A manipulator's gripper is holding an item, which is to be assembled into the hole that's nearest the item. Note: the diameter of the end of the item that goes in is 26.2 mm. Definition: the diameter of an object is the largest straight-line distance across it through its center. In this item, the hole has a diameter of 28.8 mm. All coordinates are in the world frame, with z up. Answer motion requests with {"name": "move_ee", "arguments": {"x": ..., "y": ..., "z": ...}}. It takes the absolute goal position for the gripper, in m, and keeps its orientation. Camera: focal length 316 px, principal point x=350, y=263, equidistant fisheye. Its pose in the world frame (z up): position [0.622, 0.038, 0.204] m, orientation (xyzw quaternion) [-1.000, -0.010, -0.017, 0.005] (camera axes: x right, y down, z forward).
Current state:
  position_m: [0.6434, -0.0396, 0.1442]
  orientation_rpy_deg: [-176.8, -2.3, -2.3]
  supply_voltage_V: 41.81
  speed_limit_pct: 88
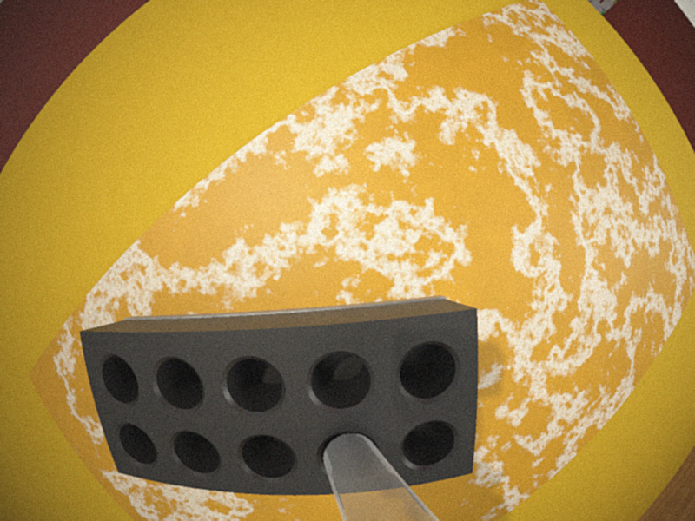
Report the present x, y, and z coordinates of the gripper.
[0.6434, -0.0396, 0.1442]

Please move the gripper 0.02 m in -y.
{"name": "move_ee", "arguments": {"x": 0.6434, "y": -0.0596, "z": 0.1442}}

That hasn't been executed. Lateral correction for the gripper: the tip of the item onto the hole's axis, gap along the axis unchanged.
{"name": "move_ee", "arguments": {"x": 0.6429, "y": -0.0441, "z": 0.1442}}
